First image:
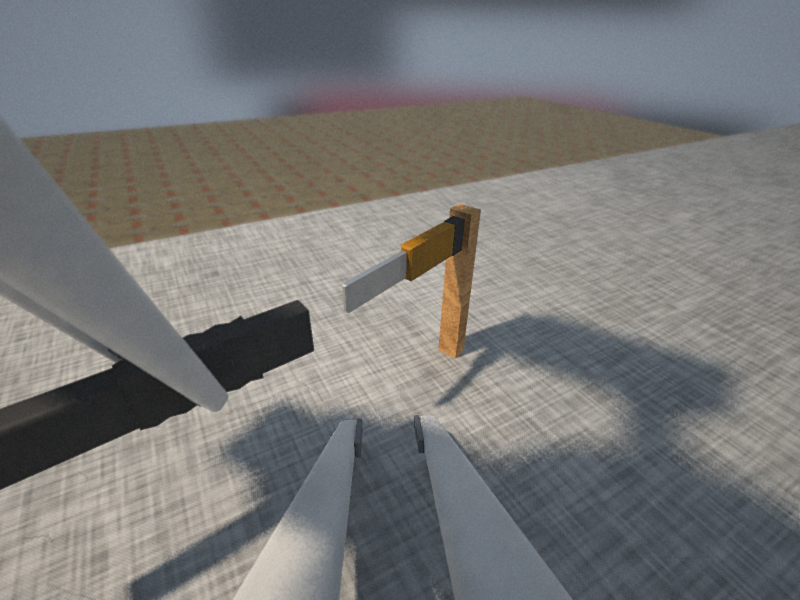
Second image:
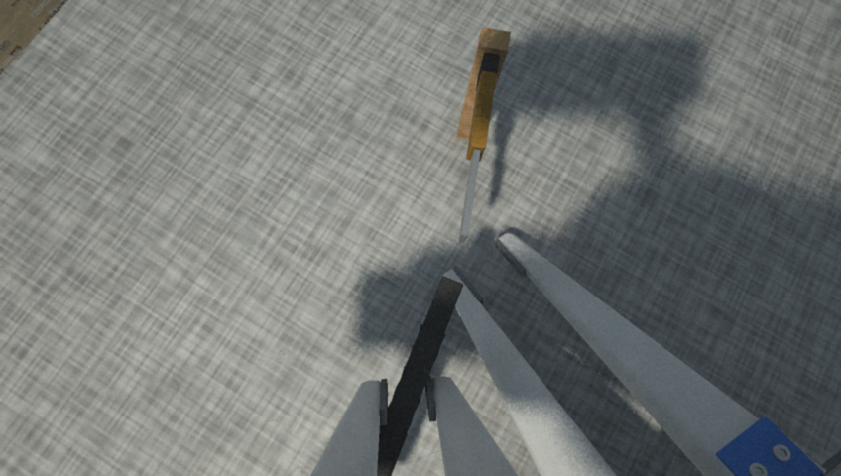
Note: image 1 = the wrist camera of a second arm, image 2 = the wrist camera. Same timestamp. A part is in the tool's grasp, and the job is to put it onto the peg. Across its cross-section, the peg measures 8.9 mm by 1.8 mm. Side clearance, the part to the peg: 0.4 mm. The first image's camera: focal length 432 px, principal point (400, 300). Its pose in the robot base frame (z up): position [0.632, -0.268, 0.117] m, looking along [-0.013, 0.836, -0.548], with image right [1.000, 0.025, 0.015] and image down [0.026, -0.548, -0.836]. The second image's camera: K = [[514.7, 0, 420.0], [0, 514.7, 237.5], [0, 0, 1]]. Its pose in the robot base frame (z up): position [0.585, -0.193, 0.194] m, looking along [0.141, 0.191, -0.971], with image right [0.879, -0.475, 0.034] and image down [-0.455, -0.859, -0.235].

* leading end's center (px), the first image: (306, 325)
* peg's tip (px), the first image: (344, 299)
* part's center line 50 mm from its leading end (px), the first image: (76, 418)
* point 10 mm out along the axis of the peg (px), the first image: (316, 315)
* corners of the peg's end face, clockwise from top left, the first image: (342, 286), (344, 287), (346, 312), (344, 311)
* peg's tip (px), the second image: (463, 239)
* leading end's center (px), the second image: (451, 283)
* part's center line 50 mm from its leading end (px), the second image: (380, 459)
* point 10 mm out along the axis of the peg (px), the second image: (457, 274)
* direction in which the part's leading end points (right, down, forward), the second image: [0.38, -0.90, 0.22]
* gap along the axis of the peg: 12.4 mm
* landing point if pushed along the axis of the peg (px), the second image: (457, 240)
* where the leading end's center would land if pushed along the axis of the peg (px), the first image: (341, 304)
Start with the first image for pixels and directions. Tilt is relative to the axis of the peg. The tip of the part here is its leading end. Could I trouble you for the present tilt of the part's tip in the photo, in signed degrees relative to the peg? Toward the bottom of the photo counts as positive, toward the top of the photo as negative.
+8.3°
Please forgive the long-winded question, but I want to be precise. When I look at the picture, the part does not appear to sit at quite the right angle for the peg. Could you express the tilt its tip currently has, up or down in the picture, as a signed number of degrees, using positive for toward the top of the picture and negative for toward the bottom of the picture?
-8.3°
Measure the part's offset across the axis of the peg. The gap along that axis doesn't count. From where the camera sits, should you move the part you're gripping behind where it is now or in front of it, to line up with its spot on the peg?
In front
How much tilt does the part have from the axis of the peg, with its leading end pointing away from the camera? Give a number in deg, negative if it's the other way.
-10.1
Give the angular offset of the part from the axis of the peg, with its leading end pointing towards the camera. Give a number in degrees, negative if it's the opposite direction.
10.1
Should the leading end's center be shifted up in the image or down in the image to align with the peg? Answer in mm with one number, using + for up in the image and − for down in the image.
0.9
